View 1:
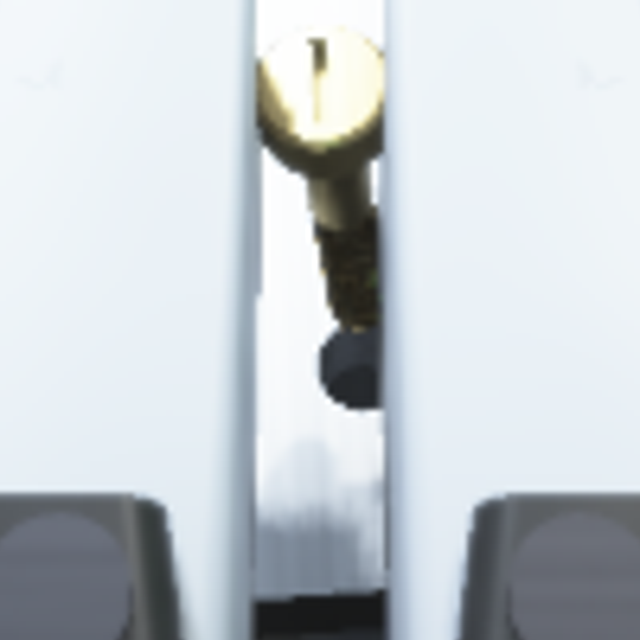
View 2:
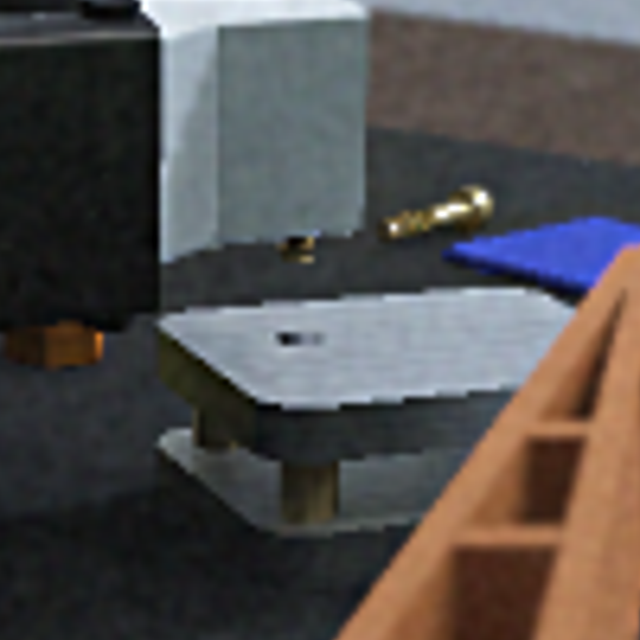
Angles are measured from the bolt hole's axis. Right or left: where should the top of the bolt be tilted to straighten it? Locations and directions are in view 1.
right
